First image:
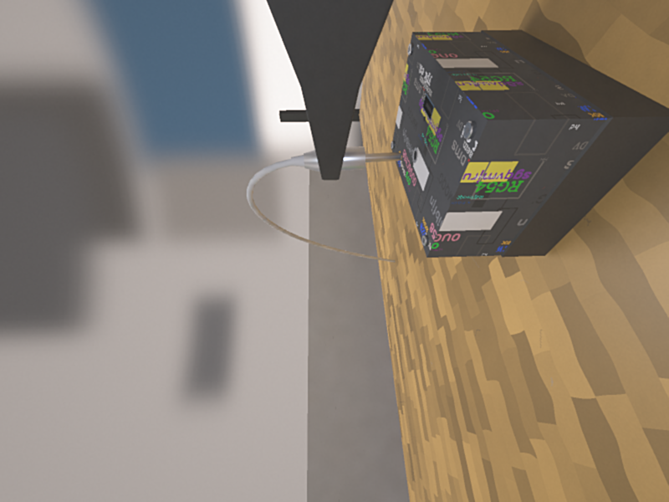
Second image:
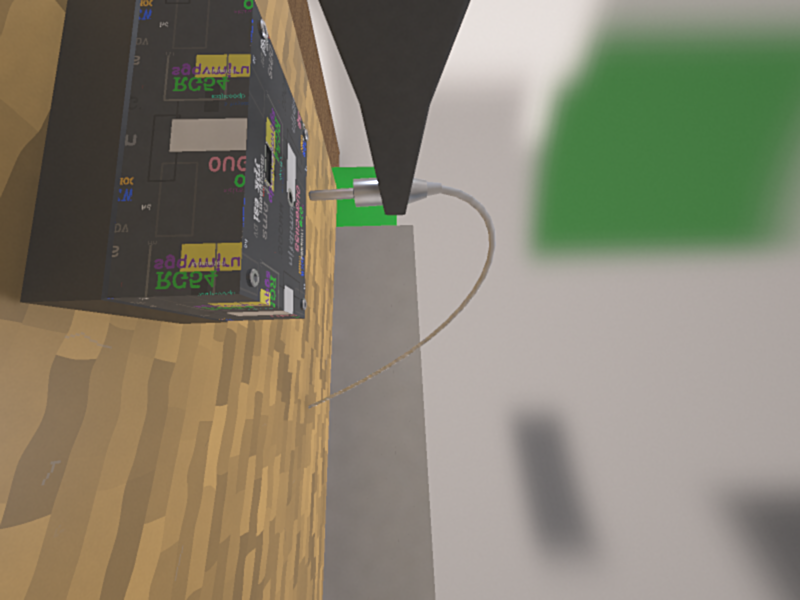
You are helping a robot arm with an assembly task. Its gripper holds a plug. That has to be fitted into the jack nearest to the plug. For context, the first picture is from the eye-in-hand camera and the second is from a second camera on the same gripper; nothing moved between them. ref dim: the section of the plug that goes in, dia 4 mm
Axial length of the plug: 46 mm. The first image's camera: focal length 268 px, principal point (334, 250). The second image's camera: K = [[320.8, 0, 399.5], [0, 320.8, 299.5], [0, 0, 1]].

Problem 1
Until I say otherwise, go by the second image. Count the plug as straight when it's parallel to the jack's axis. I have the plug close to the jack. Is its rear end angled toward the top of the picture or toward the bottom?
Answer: Top
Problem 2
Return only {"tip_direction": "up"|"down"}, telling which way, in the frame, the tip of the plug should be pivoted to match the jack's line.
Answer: {"tip_direction": "up"}
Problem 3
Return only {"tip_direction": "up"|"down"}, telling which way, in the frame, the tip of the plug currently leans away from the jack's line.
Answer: {"tip_direction": "down"}
